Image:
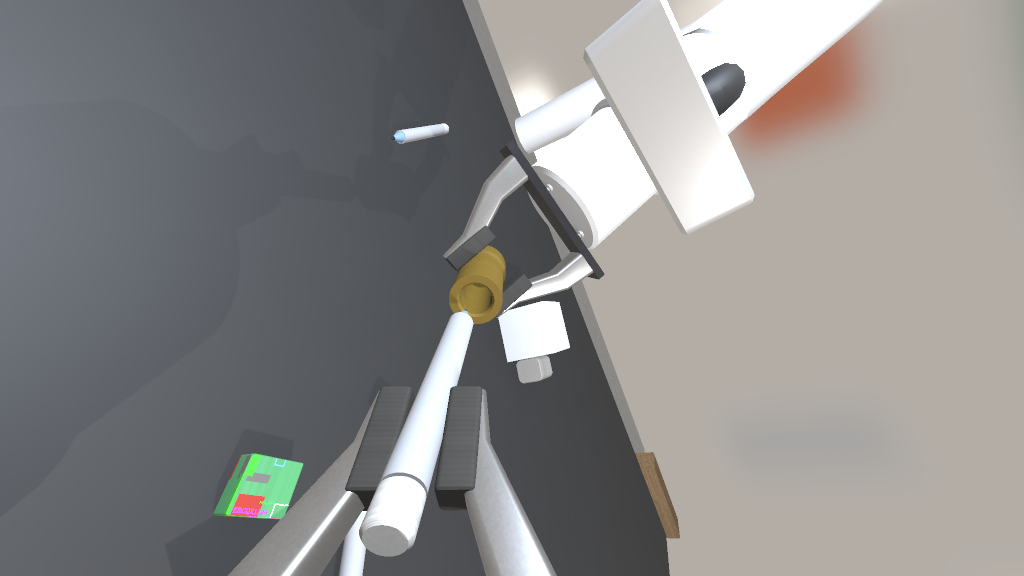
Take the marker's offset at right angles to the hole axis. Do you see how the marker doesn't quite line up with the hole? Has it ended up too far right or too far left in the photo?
It's ended up too far left.
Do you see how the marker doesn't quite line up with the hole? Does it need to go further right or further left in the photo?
It needs to go further right.
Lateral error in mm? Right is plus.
-3.7 mm
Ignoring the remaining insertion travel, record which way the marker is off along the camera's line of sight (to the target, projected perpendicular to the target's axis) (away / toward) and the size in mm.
Away, 4.7 mm
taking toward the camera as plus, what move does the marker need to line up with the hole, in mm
+4.7 mm
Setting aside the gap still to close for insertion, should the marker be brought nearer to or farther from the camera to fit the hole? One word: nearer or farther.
nearer
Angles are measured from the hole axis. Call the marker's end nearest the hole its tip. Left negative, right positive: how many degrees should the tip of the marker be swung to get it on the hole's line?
-2°
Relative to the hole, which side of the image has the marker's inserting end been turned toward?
Right
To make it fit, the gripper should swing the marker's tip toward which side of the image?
Left
